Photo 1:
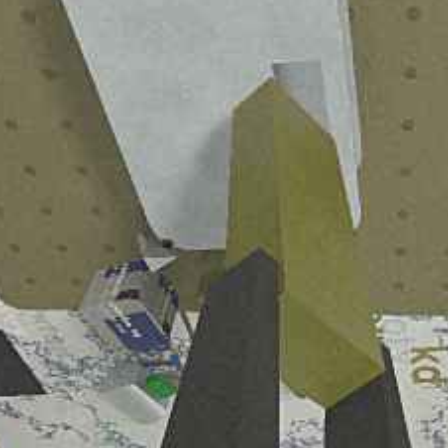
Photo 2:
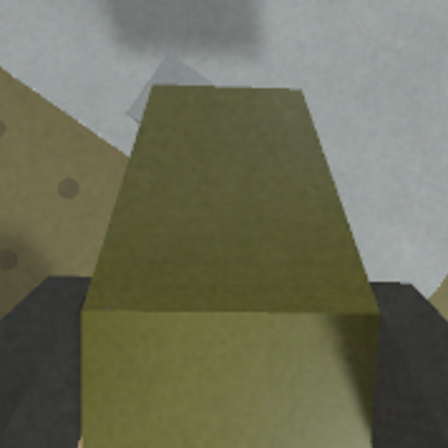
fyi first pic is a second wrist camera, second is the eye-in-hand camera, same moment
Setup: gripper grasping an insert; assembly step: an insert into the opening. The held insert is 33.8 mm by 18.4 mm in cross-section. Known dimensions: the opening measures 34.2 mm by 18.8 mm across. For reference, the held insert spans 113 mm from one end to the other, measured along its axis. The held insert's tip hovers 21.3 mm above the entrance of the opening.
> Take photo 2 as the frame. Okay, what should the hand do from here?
Tilt the insert's tail end 10.5 degrees up in the image, pivoting on its tip. Twist it 34.0 degrees clockwise, as seen from its tail end. Move the insert 0.5 cm left and 0.1 cm down in the image. Then slide it straight in.

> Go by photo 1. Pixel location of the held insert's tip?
[285, 125]

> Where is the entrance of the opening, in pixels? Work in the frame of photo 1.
[302, 102]

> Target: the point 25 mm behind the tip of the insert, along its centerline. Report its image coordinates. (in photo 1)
[288, 159]

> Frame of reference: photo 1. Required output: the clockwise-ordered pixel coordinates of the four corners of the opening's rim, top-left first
[270, 64], [320, 60], [331, 138], [285, 141]

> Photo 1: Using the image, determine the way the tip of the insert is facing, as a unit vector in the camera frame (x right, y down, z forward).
[-0.11, -0.58, 0.81]

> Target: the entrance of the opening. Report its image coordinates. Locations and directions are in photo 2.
[203, 122]

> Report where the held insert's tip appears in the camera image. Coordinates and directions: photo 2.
[226, 125]

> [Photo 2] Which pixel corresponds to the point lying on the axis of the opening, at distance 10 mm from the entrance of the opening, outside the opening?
[203, 126]

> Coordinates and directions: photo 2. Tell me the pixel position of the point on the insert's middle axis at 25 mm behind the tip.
[226, 158]

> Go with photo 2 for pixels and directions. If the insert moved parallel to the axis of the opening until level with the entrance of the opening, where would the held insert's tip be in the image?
[224, 118]

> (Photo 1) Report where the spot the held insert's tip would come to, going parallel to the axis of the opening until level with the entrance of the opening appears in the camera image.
[290, 95]

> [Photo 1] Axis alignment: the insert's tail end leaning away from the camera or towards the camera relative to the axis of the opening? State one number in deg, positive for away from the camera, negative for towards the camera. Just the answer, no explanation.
-7.7

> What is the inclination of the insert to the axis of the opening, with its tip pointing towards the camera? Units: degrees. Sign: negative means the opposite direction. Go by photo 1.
-7.7
